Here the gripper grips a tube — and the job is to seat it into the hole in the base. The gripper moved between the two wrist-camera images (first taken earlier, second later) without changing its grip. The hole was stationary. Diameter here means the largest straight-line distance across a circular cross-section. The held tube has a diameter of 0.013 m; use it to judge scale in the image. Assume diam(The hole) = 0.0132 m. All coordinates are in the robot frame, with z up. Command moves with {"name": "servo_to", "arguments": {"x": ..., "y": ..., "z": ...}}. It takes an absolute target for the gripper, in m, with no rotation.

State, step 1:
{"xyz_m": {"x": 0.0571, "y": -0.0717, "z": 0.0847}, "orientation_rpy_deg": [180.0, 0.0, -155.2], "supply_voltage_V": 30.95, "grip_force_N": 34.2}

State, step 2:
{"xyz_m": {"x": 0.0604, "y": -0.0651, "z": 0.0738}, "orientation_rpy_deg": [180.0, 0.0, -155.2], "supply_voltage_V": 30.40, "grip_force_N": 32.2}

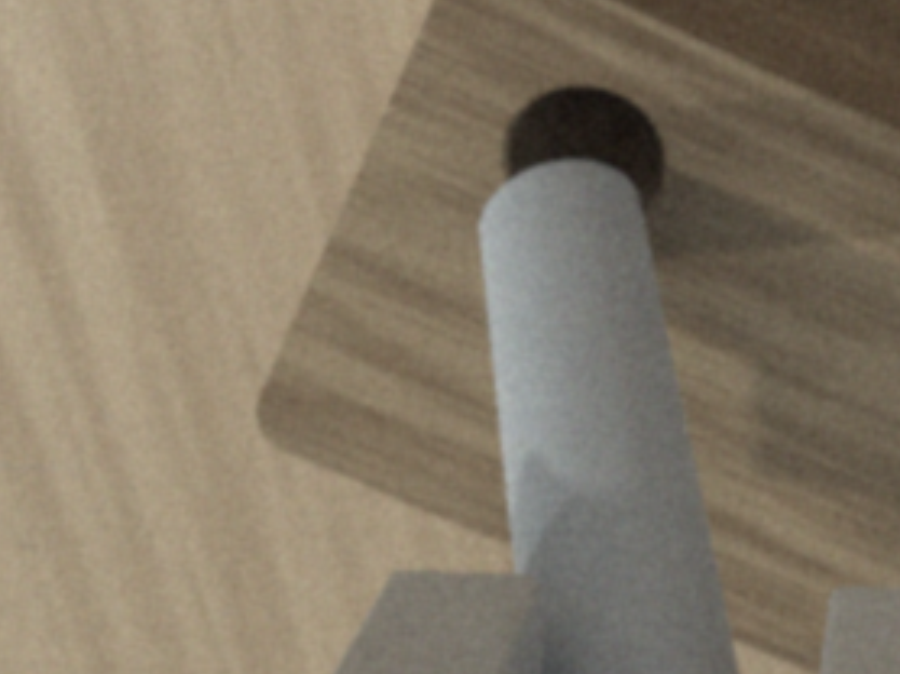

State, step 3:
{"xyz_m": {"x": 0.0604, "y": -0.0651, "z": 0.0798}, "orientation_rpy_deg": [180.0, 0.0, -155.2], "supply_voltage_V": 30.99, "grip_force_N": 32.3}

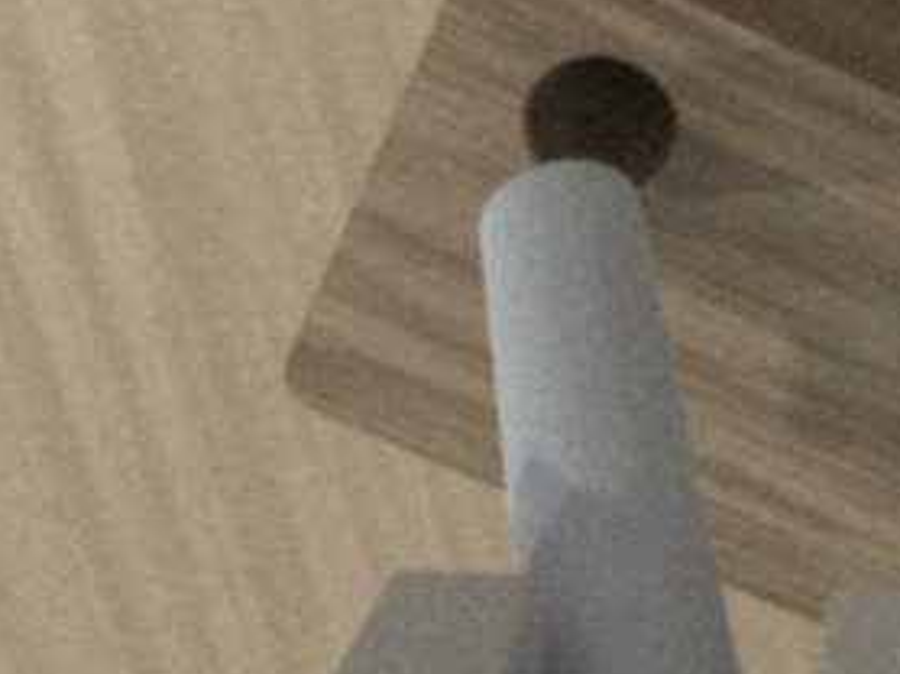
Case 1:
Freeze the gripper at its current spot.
{"name": "servo_to", "arguments": {"x": 0.0604, "y": -0.0651, "z": 0.0798}}

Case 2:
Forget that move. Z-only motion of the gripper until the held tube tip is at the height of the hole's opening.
{"name": "servo_to", "arguments": {"x": 0.0604, "y": -0.0651, "z": 0.0709}}

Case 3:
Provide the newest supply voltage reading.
30.99 V

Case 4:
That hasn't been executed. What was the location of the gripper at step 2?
{"x": 0.0604, "y": -0.0651, "z": 0.0738}

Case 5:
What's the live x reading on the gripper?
0.0604 m
